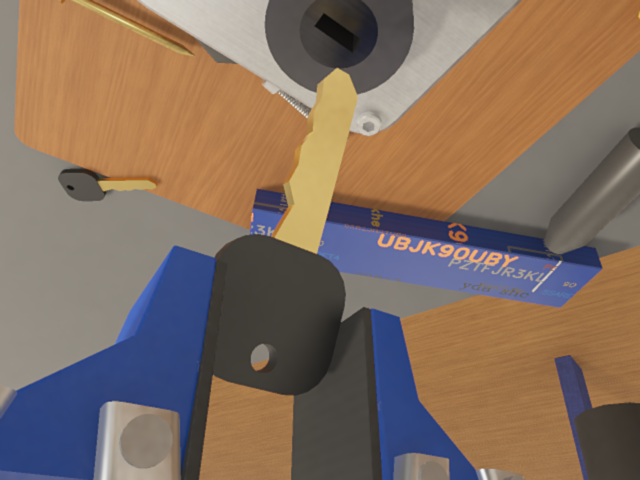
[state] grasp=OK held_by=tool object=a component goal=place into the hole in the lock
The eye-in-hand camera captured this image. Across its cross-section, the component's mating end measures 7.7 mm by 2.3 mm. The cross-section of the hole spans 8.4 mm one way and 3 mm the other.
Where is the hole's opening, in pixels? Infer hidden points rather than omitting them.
[338, 33]
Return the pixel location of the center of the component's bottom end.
[339, 74]
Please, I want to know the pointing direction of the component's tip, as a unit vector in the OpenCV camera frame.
[0.25, -0.94, 0.25]
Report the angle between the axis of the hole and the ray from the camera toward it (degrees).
28.5°
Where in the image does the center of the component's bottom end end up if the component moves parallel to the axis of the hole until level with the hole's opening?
[342, 44]
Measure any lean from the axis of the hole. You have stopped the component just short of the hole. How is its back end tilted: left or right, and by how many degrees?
Left, 9.5°
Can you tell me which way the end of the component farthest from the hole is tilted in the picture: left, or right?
Left
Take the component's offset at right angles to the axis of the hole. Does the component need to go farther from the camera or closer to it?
Closer to the camera, by 2.0 mm.
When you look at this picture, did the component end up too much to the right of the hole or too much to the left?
right
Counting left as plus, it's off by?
-0.8 mm
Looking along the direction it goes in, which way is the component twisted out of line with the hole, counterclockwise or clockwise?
It's twisted 2.2° counterclockwise out of line.
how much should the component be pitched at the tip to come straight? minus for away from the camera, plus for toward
-24.0°
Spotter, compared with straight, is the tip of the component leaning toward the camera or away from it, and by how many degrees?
Toward the camera, 24.0°
